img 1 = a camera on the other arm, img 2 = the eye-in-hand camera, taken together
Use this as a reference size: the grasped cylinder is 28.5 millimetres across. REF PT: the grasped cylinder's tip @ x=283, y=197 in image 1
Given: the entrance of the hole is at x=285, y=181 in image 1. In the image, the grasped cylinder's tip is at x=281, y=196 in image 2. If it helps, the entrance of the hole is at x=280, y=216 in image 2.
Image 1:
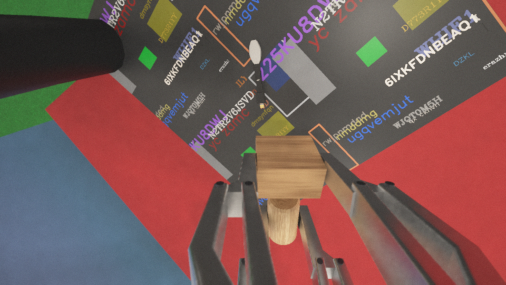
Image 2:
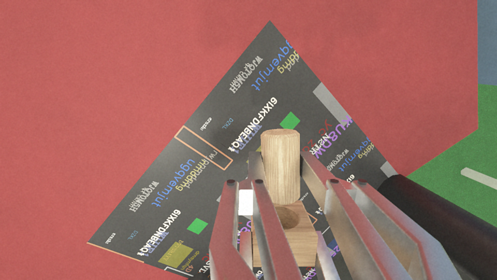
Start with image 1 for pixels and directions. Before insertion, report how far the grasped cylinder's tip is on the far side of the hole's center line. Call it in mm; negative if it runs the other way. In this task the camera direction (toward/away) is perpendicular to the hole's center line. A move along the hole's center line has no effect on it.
0

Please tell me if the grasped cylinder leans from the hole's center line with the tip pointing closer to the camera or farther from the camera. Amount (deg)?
5° closer
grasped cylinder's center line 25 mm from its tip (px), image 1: x=282, y=215
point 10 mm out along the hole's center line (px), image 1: x=284, y=190
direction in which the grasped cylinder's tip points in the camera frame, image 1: [-0.06, -0.82, -0.57]
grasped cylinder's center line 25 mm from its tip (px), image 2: x=280, y=167
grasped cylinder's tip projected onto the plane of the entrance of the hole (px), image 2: x=280, y=216
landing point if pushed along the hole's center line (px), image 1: x=285, y=182
